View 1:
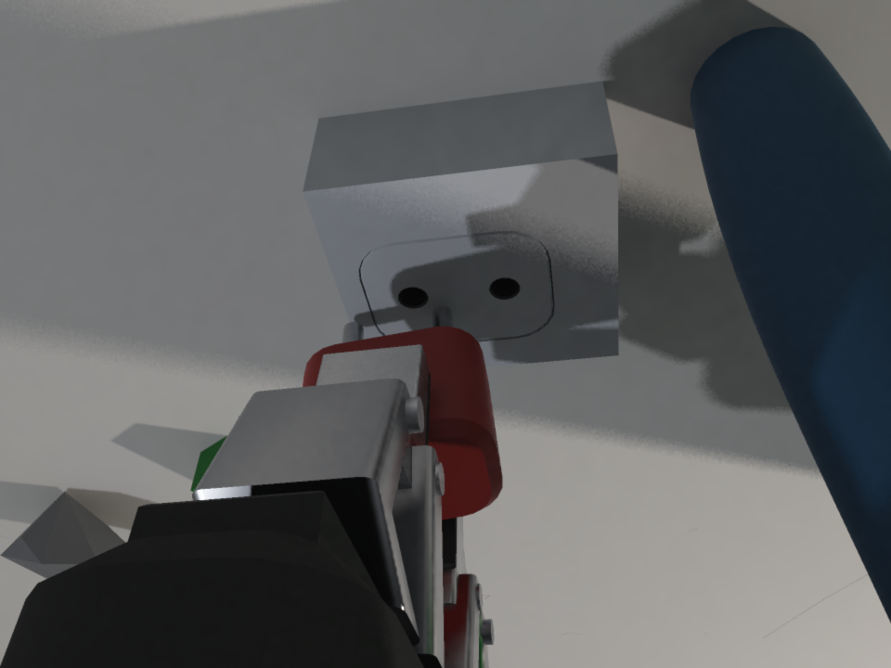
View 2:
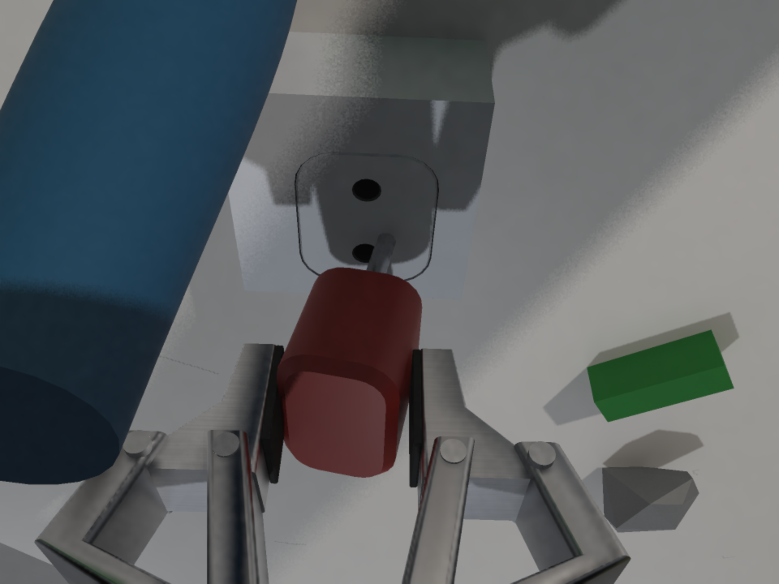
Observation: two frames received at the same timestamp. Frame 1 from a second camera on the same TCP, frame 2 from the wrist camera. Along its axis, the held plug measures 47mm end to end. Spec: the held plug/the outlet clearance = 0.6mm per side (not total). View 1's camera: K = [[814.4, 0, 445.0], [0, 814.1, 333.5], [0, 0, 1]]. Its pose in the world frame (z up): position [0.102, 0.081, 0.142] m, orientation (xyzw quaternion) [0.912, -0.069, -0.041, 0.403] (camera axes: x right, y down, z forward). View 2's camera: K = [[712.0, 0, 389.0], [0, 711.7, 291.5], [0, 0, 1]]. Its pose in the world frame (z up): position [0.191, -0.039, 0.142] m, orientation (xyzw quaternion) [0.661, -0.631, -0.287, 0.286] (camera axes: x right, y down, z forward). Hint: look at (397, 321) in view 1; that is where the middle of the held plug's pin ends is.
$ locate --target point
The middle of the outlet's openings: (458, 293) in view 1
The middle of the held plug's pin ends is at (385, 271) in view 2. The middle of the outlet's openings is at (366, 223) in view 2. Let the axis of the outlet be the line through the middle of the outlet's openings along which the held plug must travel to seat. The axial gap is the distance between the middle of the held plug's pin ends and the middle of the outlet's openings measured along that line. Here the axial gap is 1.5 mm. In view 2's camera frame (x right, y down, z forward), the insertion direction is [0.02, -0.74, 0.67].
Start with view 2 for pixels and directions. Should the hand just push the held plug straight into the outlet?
Not yet. Tilt the held plug's back end 11° to the right and 6° further from the camera, pivoting on its tip. Move the held plug 5.0 mm to the left and 13.6 mm nearer to the camera. Then guide it straight in.
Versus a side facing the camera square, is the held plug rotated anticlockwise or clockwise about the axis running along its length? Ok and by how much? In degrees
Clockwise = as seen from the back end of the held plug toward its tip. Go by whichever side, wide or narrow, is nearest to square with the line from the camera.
anticlockwise, 12°
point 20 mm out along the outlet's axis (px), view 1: (457, 368)
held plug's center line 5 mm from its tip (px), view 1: (397, 335)
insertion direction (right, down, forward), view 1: [0.02, -0.74, 0.67]
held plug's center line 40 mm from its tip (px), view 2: (344, 399)
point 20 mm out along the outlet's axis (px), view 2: (362, 289)
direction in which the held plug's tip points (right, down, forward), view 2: [0.20, -0.65, 0.73]
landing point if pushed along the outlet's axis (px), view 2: (385, 266)
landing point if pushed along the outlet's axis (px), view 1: (398, 316)
